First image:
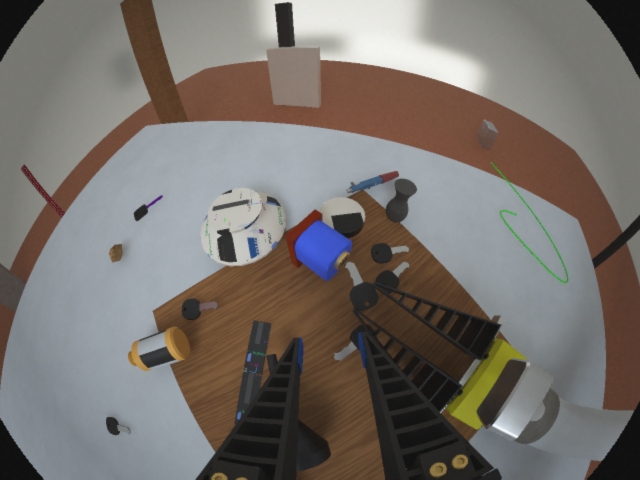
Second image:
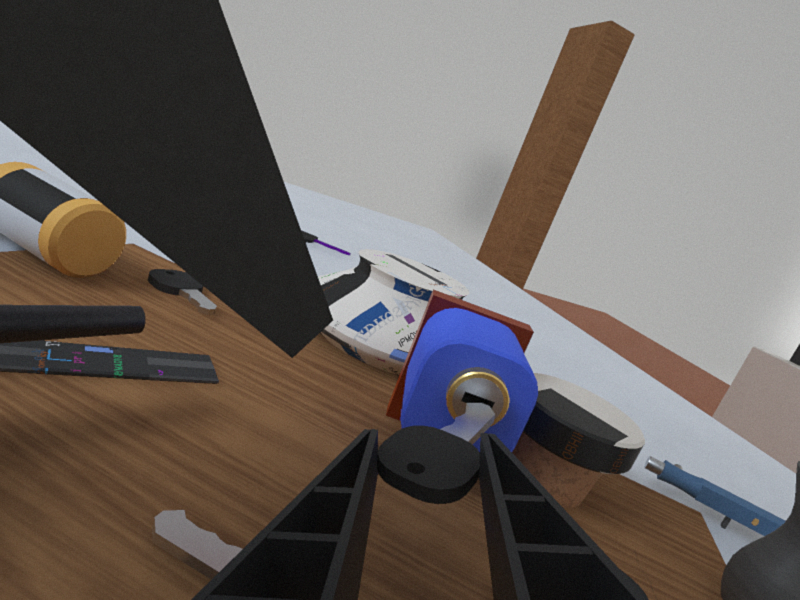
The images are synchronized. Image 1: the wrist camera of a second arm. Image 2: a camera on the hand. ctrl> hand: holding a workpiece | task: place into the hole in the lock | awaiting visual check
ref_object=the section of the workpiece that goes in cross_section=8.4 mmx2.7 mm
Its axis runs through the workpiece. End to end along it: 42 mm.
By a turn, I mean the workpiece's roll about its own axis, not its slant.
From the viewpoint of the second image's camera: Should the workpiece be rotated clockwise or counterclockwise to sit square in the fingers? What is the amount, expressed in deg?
6.7° counterclockwise
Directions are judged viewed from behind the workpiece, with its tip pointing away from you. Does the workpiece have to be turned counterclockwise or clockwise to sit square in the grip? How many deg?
6.7° counterclockwise
